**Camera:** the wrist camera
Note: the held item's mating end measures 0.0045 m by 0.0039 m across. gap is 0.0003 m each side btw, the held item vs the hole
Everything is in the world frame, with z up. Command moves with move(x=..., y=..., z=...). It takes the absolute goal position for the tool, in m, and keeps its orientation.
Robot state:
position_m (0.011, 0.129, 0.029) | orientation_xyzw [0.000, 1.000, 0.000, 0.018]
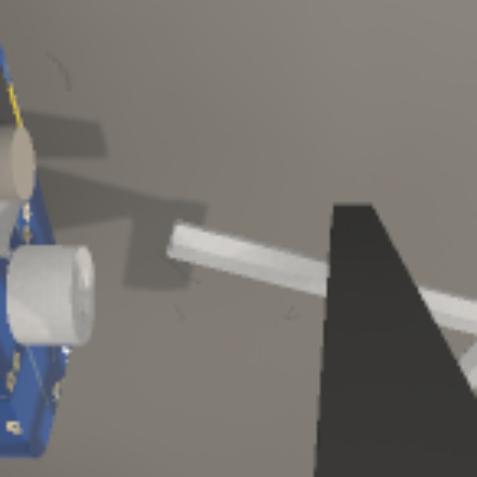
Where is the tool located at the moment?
(0.011, 0.129, 0.029)
